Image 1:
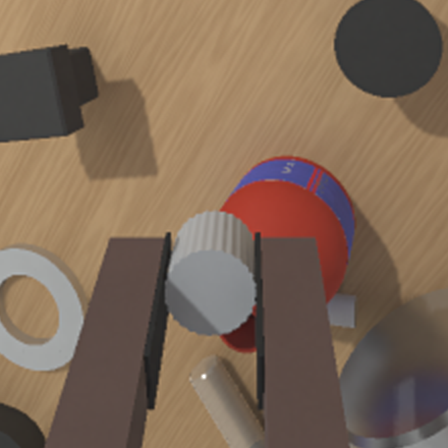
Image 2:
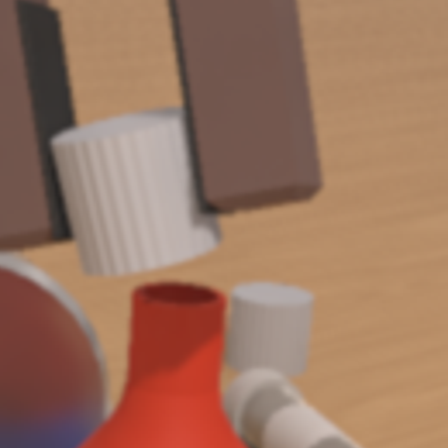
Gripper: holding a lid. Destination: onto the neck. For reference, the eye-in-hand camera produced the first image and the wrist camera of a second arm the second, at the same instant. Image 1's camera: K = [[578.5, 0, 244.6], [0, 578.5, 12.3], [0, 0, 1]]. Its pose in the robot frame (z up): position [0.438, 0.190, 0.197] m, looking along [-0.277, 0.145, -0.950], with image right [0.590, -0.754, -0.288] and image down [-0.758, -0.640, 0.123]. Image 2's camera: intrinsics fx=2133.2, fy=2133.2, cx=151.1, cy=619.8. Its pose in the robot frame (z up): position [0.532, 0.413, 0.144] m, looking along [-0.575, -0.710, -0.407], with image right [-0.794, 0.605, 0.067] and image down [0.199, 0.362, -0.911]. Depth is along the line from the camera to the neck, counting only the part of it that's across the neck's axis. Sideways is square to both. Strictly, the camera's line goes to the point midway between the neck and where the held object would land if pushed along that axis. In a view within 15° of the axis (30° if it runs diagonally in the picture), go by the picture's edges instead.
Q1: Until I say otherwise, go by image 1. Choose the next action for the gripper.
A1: Swing the lid's tail end 15 deg left and 8 deg away from the camera, pivoting on its leading end. Shift the lid 16 mm right and 27 mm away from the camera. Then guide it straight on.
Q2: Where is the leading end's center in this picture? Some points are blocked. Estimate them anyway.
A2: (214, 249)
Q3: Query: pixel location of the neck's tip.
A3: (240, 328)
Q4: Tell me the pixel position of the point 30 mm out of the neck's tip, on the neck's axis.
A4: (202, 412)
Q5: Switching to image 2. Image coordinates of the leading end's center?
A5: (152, 255)
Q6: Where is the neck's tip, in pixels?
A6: (179, 293)
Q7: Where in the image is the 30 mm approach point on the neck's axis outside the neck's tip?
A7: (193, 101)
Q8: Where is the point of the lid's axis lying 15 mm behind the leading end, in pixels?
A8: (129, 150)
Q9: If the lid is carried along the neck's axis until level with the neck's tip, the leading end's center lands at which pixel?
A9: (146, 348)
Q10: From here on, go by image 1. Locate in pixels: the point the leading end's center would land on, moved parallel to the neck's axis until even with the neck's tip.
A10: (231, 223)
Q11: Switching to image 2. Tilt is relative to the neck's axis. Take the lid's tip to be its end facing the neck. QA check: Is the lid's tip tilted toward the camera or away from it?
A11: The tip is tilted 3° toward the camera.
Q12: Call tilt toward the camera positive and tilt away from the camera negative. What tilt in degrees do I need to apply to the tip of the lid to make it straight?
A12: -3°
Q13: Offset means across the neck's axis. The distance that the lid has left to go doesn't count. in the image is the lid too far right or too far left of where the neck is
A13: too far left
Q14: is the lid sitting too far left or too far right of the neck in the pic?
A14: too far left
